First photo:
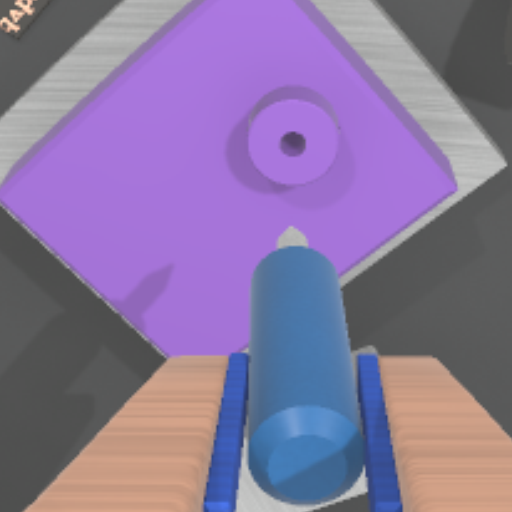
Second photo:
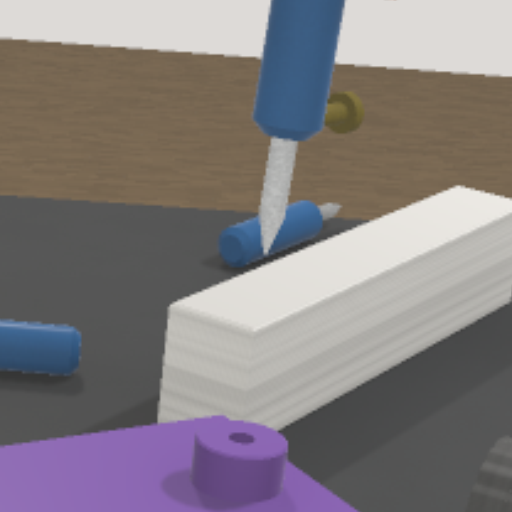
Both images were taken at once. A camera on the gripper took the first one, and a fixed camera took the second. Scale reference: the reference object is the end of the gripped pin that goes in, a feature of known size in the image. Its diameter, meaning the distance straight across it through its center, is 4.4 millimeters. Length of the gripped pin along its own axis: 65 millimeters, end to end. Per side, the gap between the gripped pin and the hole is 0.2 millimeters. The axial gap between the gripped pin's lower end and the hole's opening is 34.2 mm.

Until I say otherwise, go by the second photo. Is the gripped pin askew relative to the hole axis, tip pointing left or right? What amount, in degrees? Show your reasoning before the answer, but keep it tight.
Tip at (265, 253)
30 mm back along its center line: (295, 73)
If it were straight, that would be at (287, 74)
The difference has a component of 7.8 px right
At about 6.19 px/mm, that's 7.8 / 6.19 = 1.3 mm
Its back end leans asin(1.3 / 30) = 2° that way, so its tip points left
Answer: left, 2°
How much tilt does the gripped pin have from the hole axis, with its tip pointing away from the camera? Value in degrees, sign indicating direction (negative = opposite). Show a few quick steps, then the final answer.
If it were straight, the gripped pin would be seen about 73° from end-on
It's seen about 76° from end-on
Its back end leans 76 - 73 = 3° farther from the camera, so its tip points closer to the camera
Answer: -3
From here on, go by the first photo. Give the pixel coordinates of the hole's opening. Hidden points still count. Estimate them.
(292, 144)
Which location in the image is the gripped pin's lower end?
(291, 227)
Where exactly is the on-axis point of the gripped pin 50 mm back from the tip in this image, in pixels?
(302, 392)
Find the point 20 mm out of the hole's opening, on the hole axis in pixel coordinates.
(291, 187)
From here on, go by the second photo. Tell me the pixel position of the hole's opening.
(241, 438)
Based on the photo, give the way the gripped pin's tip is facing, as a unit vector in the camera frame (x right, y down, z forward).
[-0.14, 0.93, 0.35]
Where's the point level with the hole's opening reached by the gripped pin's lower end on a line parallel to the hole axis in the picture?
(242, 439)
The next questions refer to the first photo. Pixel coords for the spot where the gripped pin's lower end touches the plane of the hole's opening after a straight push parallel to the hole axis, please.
(293, 147)
